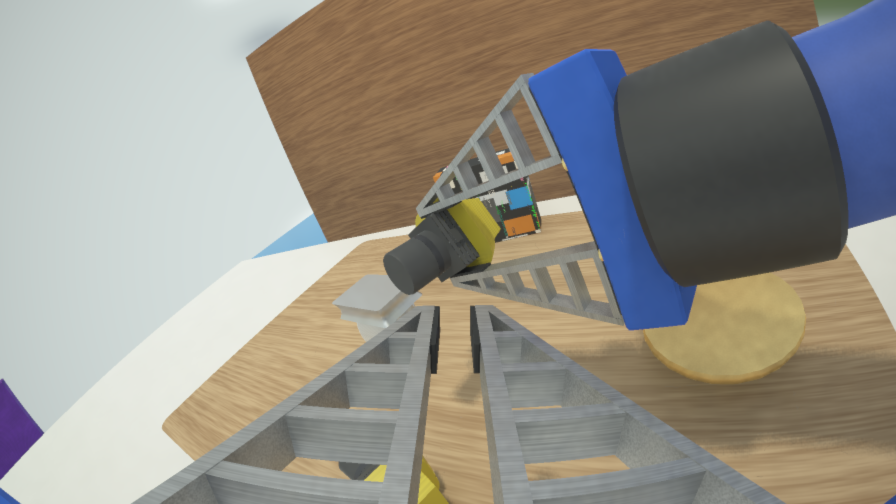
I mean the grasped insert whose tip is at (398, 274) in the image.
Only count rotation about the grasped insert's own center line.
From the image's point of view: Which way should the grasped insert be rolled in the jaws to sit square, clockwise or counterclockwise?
clockwise

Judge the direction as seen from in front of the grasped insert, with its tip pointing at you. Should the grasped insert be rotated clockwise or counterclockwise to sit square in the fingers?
clockwise

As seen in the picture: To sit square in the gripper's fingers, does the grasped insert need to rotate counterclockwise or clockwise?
clockwise

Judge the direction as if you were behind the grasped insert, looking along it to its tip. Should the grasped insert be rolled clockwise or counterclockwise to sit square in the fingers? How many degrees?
counterclockwise, 14.5°

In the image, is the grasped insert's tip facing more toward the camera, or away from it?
toward
